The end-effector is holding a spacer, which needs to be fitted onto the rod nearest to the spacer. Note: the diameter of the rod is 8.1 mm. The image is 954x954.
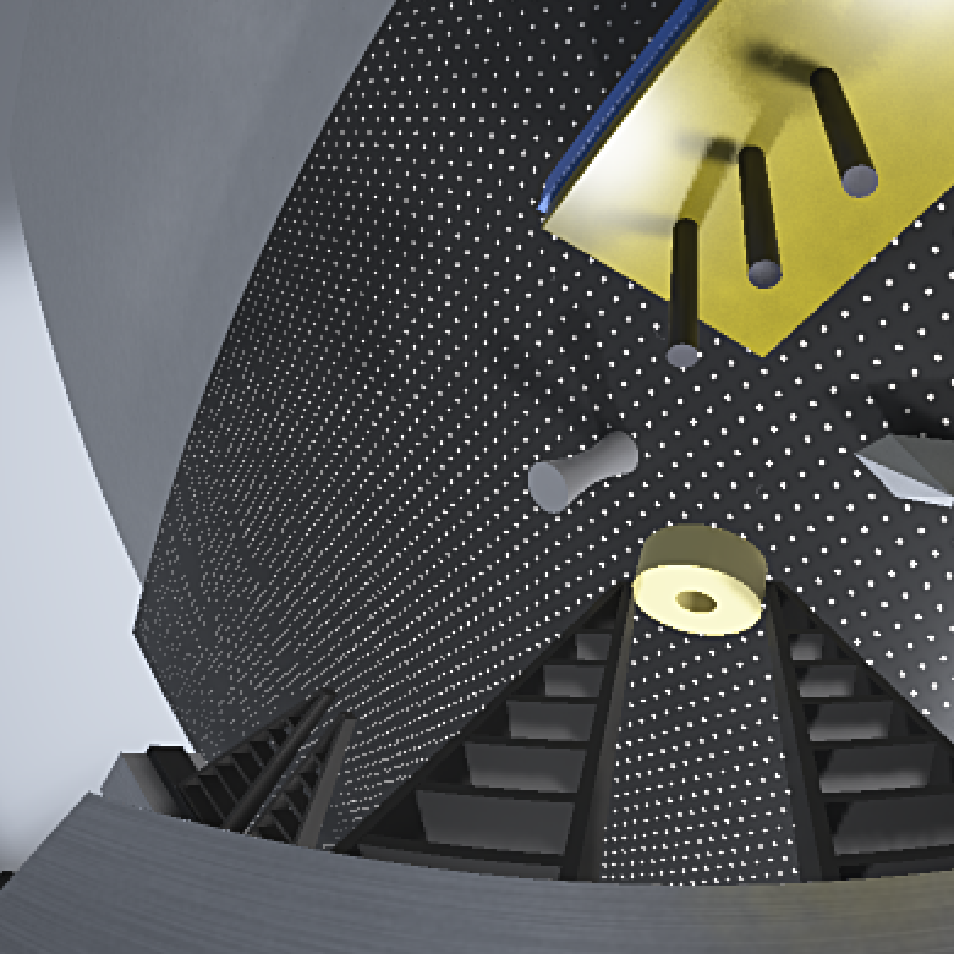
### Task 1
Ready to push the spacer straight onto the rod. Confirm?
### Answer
Not yet. Swing the spacer's back end 10.1 deg to the right, pivoting on its leading end. Move the spacer 5.3 mm to the left and 4.9 mm nearer to the camera. Then push it straight on.
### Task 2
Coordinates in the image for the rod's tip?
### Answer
(682, 356)
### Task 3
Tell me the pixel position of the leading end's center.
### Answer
(704, 561)
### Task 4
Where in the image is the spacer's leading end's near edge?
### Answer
(705, 524)
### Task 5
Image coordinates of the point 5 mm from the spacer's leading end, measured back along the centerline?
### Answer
(700, 581)
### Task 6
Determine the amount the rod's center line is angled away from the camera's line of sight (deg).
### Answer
41.6 deg
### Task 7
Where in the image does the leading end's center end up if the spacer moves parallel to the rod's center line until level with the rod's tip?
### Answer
(703, 370)
